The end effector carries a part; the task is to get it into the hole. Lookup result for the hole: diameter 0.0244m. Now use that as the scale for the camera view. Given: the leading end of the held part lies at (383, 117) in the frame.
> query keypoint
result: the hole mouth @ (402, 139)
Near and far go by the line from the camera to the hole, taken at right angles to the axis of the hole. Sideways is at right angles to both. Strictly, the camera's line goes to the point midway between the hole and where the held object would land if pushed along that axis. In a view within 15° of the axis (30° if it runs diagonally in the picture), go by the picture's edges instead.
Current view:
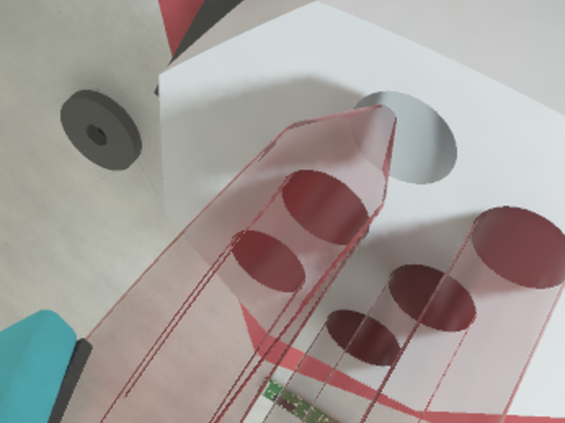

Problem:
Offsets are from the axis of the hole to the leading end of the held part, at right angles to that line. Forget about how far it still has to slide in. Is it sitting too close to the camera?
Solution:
Yes
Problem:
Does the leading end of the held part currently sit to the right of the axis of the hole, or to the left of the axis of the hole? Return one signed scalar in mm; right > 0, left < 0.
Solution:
-6
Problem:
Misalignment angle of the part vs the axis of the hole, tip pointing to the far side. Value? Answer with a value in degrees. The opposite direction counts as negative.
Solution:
3
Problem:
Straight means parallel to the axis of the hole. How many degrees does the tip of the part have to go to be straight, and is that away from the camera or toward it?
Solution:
3°, toward the camera
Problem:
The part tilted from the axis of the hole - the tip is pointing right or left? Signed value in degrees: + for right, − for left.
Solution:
3
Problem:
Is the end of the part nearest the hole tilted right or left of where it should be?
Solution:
right
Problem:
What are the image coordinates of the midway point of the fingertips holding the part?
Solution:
(112, 417)
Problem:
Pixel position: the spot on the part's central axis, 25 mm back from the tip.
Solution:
(319, 184)
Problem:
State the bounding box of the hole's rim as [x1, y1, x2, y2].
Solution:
[350, 91, 457, 184]
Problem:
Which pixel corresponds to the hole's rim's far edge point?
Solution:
(378, 169)
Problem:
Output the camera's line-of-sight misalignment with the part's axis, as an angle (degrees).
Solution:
43
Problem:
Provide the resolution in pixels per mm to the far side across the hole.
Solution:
3.3
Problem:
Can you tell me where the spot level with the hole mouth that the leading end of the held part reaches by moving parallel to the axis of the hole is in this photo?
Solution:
(387, 111)
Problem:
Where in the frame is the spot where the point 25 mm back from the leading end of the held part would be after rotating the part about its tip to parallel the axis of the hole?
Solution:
(323, 193)
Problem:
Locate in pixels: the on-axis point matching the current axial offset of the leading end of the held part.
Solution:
(398, 144)
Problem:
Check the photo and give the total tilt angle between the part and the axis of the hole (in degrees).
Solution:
4
